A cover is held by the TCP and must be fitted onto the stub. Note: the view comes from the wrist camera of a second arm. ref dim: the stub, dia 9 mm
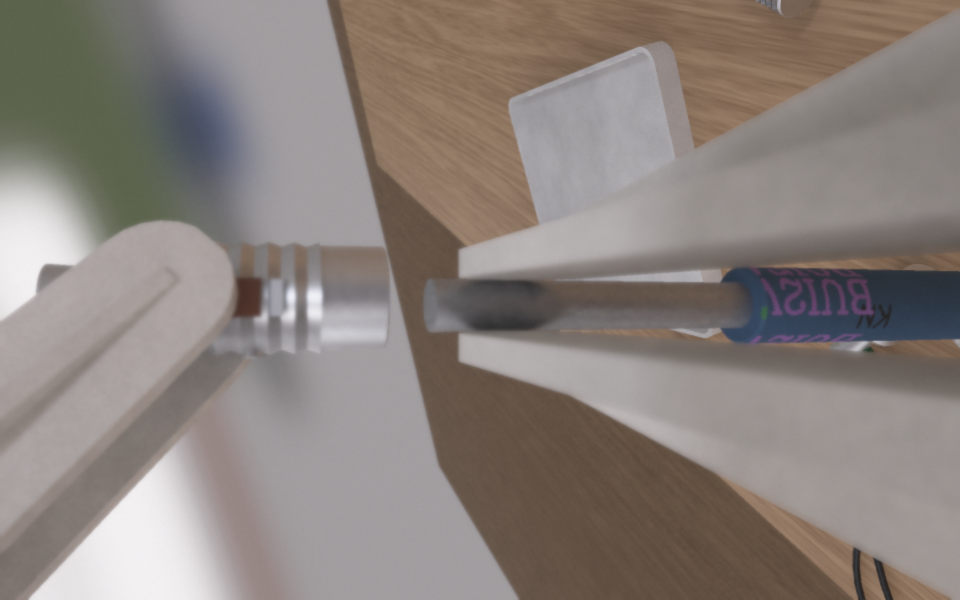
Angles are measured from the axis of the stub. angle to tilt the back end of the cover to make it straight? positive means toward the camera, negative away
+4°

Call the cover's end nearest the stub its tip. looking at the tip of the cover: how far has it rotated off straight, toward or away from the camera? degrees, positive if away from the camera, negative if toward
-4°

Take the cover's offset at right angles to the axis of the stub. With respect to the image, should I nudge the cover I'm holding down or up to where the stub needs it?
down

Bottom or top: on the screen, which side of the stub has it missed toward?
top

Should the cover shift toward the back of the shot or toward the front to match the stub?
Toward the front

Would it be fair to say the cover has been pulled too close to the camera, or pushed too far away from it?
pushed
